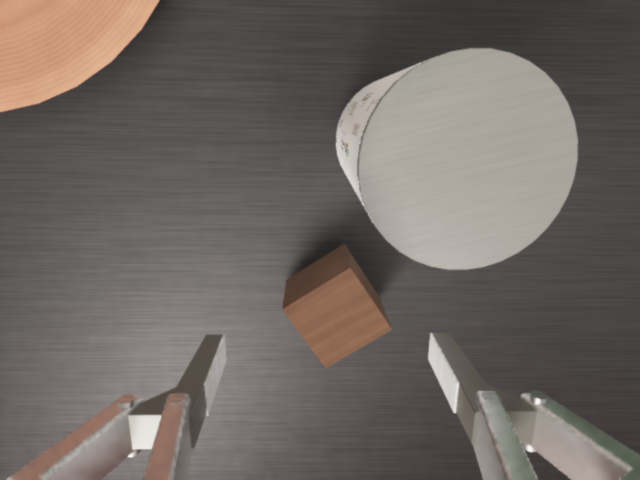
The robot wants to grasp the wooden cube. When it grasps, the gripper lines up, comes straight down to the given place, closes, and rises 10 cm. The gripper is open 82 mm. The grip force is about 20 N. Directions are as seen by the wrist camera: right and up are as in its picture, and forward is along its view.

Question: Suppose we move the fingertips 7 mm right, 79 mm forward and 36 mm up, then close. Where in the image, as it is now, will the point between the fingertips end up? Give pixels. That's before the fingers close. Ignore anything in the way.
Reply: (338, 251)

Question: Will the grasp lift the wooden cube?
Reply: No.

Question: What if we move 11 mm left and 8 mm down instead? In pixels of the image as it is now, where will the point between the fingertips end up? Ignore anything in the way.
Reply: (299, 366)

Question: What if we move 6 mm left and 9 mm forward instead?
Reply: (312, 341)

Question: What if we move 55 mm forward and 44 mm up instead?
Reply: (326, 238)

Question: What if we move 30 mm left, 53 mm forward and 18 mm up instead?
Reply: (268, 288)

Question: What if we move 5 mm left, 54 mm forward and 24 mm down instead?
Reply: (316, 368)

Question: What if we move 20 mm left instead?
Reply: (278, 346)

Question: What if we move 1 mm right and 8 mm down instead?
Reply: (329, 367)

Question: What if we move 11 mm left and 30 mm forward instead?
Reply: (302, 331)
